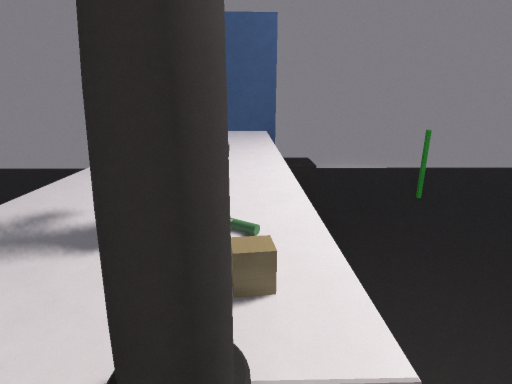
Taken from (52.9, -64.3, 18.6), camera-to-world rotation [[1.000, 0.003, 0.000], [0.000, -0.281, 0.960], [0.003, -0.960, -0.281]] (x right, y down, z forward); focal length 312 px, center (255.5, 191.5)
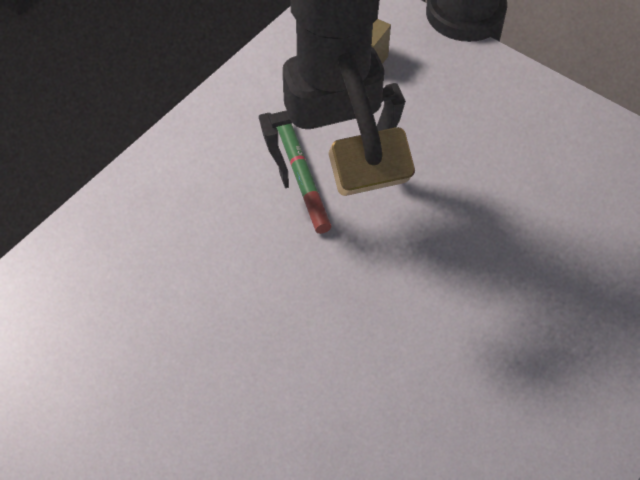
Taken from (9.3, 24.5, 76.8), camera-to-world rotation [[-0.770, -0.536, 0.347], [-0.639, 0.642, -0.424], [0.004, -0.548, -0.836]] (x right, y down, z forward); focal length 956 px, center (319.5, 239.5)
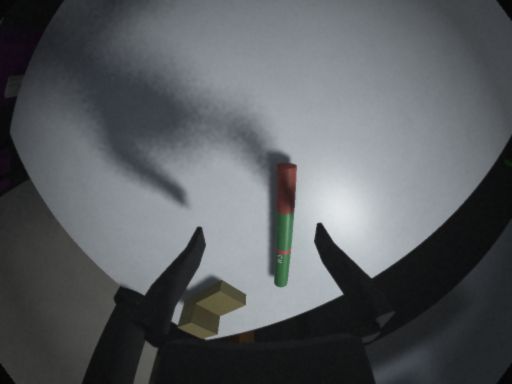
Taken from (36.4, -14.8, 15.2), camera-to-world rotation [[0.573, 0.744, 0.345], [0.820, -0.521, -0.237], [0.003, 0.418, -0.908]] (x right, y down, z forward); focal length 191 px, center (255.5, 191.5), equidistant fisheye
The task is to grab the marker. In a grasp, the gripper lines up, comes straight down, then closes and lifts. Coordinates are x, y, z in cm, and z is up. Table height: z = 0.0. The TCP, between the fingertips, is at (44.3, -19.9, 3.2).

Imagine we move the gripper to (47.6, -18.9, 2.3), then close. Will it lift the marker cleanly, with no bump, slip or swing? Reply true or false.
false

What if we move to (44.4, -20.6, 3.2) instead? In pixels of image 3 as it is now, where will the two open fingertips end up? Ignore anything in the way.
(199, 240) and (308, 237)

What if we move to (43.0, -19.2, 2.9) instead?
(200, 219) and (315, 216)

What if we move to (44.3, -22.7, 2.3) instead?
(185, 243) and (284, 242)

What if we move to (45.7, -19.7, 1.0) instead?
(221, 231) and (317, 227)

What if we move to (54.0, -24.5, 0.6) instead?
(236, 289) and (307, 285)
